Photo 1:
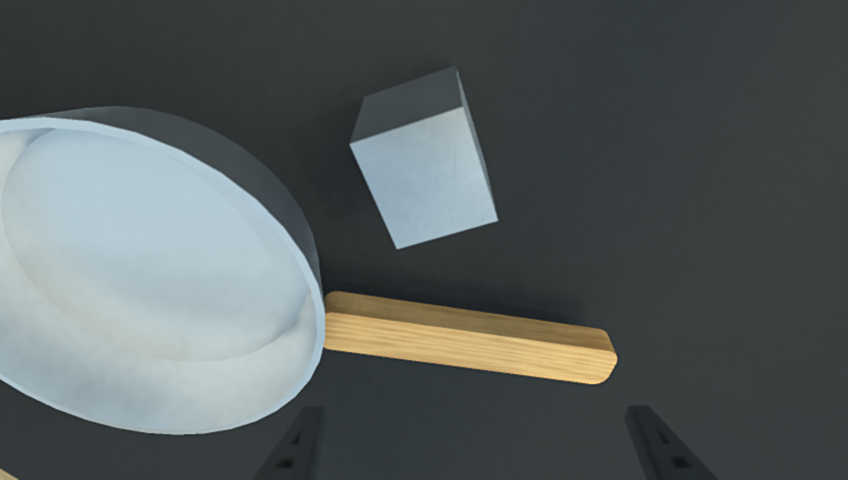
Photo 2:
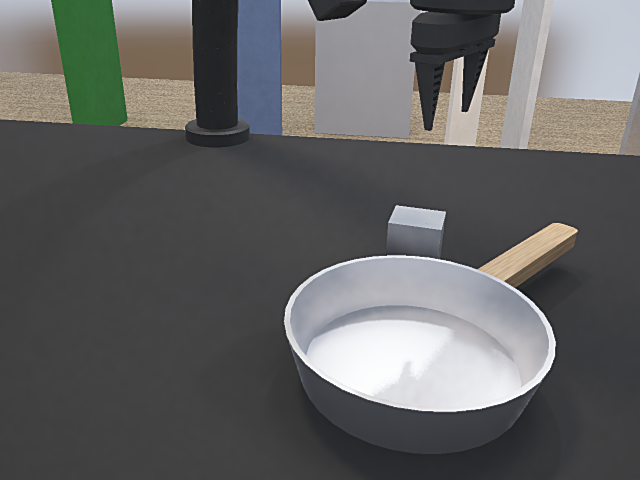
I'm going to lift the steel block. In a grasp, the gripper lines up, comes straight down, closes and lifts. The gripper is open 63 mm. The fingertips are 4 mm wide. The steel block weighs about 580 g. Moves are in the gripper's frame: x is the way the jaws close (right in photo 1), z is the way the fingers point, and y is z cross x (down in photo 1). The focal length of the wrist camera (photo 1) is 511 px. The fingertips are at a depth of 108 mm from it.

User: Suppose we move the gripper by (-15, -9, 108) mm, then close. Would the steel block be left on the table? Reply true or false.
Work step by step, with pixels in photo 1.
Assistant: Open fingertips: (331, 159) and (498, 158)
Their height above the table: 20 mm
Way in: clear.
The fingers overlap it by 27 mm from their tips.
Width at the pads: 39 mm
Once gripped, the pads press on it about 15° from head-on.
Weight: about 580 g
Center of mass: (427, 154), 4 mm horizontally from the middle of where it's gripped
The pads can hold that.
Answer: false

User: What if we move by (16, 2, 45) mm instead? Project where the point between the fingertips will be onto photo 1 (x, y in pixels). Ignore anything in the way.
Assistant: (519, 286)

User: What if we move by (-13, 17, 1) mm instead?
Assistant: (416, 454)

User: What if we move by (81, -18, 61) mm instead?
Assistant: (741, 195)

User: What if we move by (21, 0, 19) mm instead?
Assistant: (554, 345)
